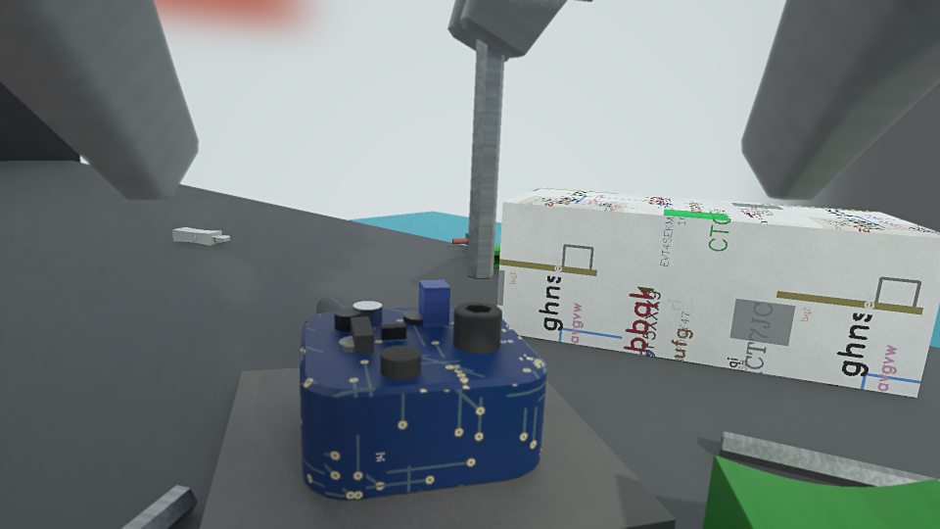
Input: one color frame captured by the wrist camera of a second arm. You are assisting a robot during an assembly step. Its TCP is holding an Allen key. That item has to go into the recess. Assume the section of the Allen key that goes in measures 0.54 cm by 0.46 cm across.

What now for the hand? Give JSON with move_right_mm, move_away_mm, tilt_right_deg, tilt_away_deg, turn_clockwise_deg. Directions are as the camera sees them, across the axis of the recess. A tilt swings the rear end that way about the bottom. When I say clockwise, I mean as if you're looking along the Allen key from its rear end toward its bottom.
{"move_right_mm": 0.0, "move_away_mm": 0.0, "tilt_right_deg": 0, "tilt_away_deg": 0, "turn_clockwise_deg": 0}
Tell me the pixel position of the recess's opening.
(478, 308)
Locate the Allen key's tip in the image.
(479, 276)
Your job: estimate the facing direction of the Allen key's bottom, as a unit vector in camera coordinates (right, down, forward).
[-0.04, 0.97, 0.23]
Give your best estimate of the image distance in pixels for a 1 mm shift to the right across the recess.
5.1
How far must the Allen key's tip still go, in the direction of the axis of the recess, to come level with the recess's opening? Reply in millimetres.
6.5 mm
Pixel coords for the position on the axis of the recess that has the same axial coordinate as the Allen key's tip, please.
(479, 276)
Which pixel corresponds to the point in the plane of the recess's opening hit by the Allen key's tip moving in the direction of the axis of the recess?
(478, 308)
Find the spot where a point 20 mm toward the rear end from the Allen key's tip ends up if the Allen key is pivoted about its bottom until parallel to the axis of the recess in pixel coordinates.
(484, 172)
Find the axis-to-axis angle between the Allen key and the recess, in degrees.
0
